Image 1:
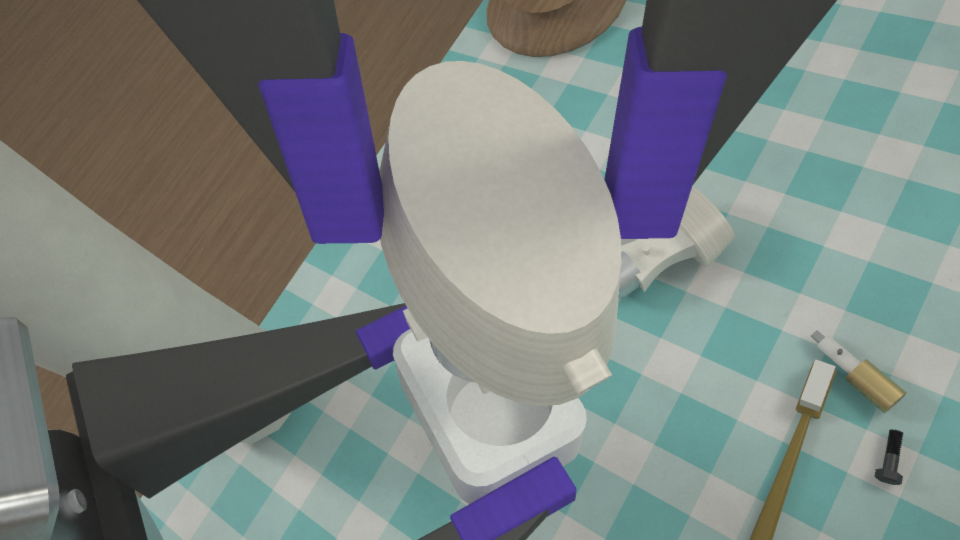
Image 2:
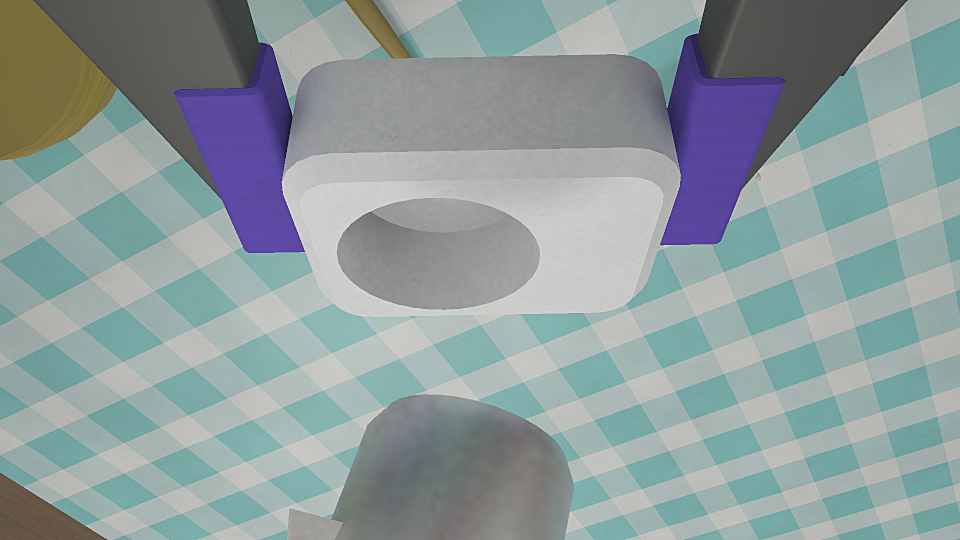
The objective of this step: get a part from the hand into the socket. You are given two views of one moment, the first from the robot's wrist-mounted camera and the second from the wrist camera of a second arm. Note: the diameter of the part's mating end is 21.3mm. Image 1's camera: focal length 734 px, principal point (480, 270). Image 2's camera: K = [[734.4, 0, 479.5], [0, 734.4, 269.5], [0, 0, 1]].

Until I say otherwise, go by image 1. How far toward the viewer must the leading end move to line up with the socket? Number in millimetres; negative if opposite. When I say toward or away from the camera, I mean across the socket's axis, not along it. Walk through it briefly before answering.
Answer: Image 1: leading end at (481, 333), socket at (499, 395)
Image 2: leading end at (473, 442), socket at (439, 260)
Let g be the gap along the axis, d the offset away from image 1's camera, and s the offset to the right in image 1
s ≈ -3.7 mm
In image 1 it looks 12.4 mm out along the axis: 0.43 g + 0.9 d + 0.02 s = 12.4
In image 2 it looks 18.3 mm out along the axis: 0.84 g + 0.22 d + 0.5 s = 18.3
Solving: g = 23.3 mm, d = 2.7 mm
Answer: 2.7

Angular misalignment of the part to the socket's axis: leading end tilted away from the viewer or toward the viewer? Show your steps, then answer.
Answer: If it were straight, the part would be seen about 30° from end-on
It's seen about 15° from end-on
Its rear end leans 30 - 15 = 15° toward the viewer, so its leading end points away from the viewer
Answer: Away

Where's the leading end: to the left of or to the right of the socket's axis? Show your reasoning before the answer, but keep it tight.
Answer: Leading end at (481, 333), socket at (499, 395)
Gap along the axis ≈ 23.4 mm
Pushed straight in, it lands at (483, 385)
Its miss has a component of 16.2 px to the left
Scale that way ≈ 4.38 px/mm
Offset = 16.2 / 4.38 = 3.7 mm
Answer: Left

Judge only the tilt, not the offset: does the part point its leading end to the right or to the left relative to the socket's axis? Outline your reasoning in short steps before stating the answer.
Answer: Leading end at (481, 333)
50 mm back along its center line: (494, 242)
If it were straight, that would be at (473, 161)
The difference has a component of 19.3 px to the right
At about 6.96 px/mm, that's 19.3 / 6.96 = 2.8 mm
Its rear end leans asin(2.8 / 50) = 3° that way, so its leading end points to the left
Answer: Left
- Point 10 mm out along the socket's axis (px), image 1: (499, 374)
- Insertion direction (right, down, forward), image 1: [0.02, 0.58, 0.82]
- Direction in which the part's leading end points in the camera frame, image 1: [-0.04, 0.33, 0.94]
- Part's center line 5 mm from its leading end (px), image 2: (460, 489)
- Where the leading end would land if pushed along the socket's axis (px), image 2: (471, 249)
